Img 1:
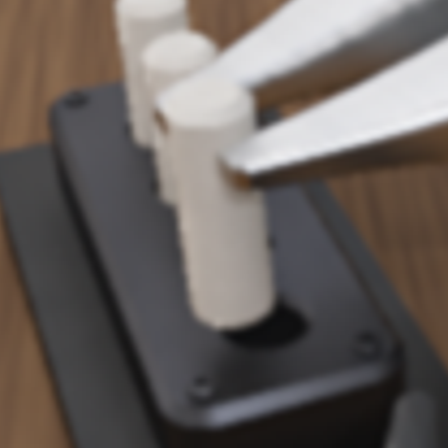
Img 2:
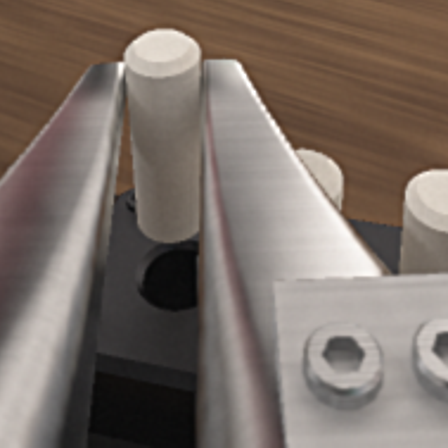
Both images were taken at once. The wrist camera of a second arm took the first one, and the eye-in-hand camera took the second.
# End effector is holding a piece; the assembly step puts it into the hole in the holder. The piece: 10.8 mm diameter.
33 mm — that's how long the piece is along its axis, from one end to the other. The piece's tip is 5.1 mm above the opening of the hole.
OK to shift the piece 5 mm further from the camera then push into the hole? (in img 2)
Not yet. That move goes the wrong way. Shift the piece 5 mm nearer to the camera. Then push it straight in.
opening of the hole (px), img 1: [266, 320]
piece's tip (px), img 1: [234, 309]
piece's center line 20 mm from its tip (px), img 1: [218, 184]
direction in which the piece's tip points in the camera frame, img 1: [0.01, 0.84, 0.55]
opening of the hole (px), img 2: [178, 273]
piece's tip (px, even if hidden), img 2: [172, 222]
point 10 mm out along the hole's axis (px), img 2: [175, 225]
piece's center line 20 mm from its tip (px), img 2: [166, 119]
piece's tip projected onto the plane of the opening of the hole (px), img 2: [174, 245]
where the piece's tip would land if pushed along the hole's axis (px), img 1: [237, 338]
